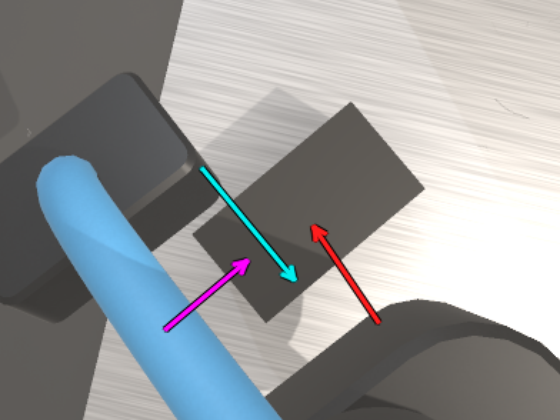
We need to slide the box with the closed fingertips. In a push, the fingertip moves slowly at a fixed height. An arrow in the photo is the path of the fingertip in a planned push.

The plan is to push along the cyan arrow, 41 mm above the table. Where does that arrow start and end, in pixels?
From (202, 168) to (294, 279)

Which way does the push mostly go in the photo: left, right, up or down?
down

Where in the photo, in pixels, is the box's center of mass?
(305, 213)

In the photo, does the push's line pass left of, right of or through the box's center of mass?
Left of it

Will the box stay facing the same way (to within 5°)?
No.
